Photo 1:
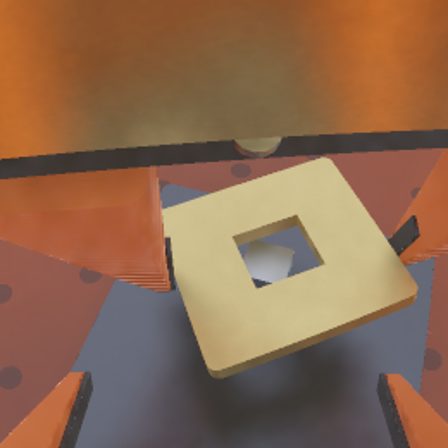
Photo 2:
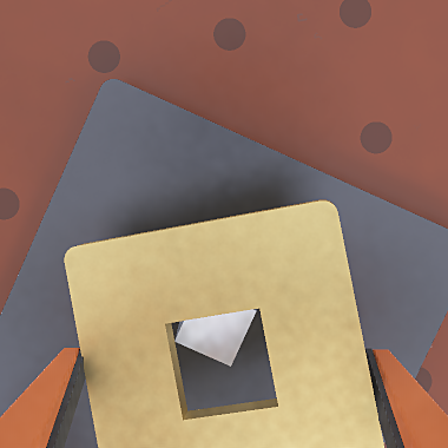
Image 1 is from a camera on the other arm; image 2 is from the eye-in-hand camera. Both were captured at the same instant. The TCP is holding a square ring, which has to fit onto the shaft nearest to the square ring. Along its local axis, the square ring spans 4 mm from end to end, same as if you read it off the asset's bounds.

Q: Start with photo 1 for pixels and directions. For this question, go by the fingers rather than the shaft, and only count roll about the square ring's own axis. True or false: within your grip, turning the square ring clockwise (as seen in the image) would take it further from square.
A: False

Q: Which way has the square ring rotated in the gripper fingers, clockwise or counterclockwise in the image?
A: Counterclockwise
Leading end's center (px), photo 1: (278, 260)
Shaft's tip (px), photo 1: (267, 261)

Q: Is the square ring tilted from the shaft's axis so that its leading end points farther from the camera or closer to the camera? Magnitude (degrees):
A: 1° closer

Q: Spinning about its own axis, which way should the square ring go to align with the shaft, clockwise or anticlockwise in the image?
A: It should go clockwise.
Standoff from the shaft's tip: 5.8 mm

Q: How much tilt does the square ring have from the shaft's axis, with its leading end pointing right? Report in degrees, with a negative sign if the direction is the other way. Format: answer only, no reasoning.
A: 9

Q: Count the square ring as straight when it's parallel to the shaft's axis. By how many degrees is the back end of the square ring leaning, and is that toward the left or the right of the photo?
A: 9°, toward the left.
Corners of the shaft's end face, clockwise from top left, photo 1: (251, 238), (294, 249), (284, 286), (238, 274)

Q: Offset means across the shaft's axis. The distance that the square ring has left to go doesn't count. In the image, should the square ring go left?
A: Yes

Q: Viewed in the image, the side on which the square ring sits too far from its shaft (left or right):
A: Right

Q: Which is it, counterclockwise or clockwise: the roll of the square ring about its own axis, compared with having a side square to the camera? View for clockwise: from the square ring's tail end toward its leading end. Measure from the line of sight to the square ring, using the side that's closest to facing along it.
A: Counterclockwise
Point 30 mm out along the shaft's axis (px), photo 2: (211, 390)
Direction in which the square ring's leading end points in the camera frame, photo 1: [0.12, 0.68, 0.73]
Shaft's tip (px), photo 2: (215, 326)
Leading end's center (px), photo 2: (224, 357)
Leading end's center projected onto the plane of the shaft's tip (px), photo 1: (276, 273)
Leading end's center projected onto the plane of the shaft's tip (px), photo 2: (224, 346)
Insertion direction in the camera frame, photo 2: [0.00, -0.05, 1.00]

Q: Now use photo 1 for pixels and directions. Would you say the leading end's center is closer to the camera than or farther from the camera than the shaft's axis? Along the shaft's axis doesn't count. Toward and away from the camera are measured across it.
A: Closer

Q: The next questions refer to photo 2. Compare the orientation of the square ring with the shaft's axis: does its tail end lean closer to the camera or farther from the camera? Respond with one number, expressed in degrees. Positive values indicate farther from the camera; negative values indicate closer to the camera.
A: -3

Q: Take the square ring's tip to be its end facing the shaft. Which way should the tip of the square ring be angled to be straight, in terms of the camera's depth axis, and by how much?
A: Toward the camera, 3°
